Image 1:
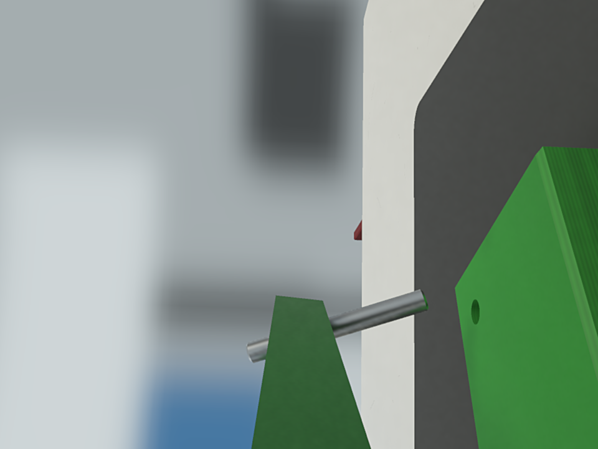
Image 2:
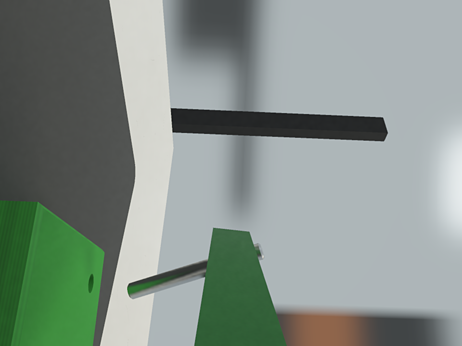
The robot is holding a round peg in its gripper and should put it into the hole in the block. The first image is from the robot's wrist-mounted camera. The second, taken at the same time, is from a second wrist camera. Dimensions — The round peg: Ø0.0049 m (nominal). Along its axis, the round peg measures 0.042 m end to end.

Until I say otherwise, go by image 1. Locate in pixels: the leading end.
(425, 299)
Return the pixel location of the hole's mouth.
(475, 311)
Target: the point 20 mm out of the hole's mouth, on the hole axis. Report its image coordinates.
(386, 308)
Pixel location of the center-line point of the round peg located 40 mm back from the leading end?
(255, 351)
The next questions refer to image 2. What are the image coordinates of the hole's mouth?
(91, 283)
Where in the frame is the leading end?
(129, 291)
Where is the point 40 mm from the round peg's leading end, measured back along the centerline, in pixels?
(257, 252)
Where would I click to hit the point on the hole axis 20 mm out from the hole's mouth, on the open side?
(158, 285)
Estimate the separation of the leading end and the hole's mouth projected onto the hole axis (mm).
11.4 mm
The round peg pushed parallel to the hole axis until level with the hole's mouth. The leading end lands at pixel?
(91, 290)
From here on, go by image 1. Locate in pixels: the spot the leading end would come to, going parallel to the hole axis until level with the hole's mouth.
(476, 301)
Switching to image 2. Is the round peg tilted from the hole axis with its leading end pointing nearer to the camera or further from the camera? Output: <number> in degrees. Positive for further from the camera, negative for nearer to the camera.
12
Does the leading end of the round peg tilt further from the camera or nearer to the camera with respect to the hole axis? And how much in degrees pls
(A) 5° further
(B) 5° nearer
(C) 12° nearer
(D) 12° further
D
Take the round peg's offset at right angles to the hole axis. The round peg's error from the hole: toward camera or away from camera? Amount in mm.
Away from camera, 1.5 mm.
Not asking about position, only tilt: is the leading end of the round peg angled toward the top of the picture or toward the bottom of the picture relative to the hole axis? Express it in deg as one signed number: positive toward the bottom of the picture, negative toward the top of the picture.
18
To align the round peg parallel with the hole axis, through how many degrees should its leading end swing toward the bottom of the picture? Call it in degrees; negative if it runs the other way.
-18
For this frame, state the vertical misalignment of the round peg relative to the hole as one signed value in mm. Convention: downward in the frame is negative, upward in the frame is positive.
-2.0 mm
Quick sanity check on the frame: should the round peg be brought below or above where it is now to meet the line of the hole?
Above
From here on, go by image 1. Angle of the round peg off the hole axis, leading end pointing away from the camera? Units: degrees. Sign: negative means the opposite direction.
-10
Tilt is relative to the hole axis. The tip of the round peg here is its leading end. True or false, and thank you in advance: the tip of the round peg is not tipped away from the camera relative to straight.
True
